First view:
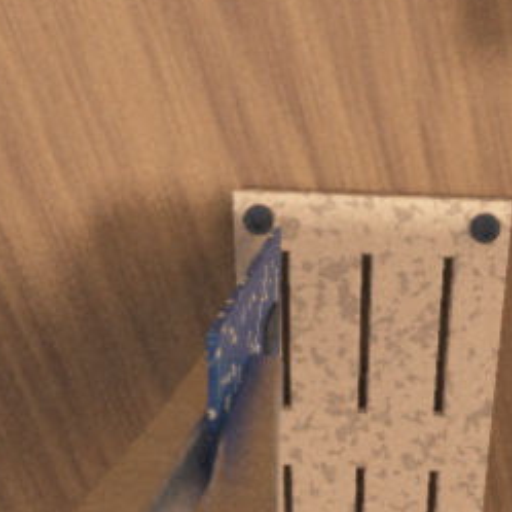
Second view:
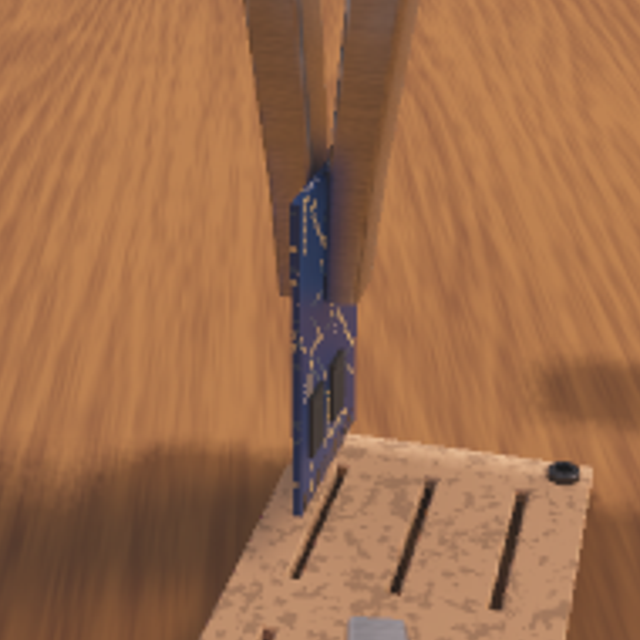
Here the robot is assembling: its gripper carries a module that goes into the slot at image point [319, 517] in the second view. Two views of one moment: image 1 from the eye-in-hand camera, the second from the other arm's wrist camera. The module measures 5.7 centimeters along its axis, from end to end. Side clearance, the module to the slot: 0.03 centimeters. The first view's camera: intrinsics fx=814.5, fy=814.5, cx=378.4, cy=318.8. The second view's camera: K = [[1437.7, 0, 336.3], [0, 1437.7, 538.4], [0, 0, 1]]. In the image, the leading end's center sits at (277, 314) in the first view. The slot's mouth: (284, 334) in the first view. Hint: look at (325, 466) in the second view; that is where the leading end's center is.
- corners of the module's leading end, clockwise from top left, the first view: (274, 226), (282, 227), (279, 395), (272, 394)
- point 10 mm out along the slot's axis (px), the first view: (278, 353)
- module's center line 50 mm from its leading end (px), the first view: (224, 430)
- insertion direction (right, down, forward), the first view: [0.02, -0.39, 0.92]
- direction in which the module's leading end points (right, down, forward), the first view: [0.05, -0.37, 0.93]
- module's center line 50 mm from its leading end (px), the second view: (326, 207)
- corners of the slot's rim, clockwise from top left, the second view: (337, 464), (348, 465), (298, 577), (286, 576)
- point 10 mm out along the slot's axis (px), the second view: (320, 471)
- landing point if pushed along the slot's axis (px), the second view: (325, 495)
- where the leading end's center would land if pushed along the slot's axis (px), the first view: (281, 303)
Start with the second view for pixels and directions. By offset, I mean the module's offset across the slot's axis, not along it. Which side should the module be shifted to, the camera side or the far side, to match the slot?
The camera side, 7.6 mm.
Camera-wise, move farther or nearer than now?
Nearer
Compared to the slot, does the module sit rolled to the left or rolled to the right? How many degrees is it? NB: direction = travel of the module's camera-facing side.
left, 1°
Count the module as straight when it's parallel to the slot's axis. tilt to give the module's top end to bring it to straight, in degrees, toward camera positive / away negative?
+2°
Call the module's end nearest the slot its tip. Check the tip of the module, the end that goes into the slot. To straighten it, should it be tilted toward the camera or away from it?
Away from it
